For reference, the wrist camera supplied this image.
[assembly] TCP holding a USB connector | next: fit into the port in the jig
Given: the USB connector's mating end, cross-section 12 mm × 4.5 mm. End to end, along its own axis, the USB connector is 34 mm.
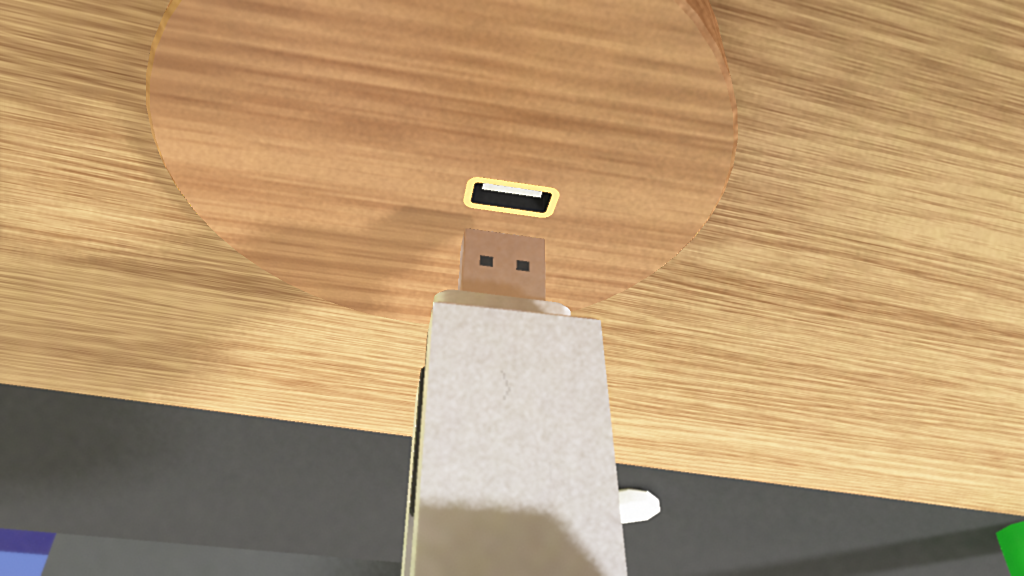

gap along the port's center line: 11.0 mm
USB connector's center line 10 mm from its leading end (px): (501, 297)

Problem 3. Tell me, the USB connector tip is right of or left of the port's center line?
left
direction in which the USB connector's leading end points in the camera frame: [0.03, -0.82, 0.57]
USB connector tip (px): (502, 241)
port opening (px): (511, 197)

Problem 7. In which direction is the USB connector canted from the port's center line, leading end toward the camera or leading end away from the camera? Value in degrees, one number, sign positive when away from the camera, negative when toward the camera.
0
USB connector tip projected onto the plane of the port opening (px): (504, 186)

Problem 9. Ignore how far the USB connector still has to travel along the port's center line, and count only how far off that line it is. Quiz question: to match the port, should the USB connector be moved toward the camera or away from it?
Away from it

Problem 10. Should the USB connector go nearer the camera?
No
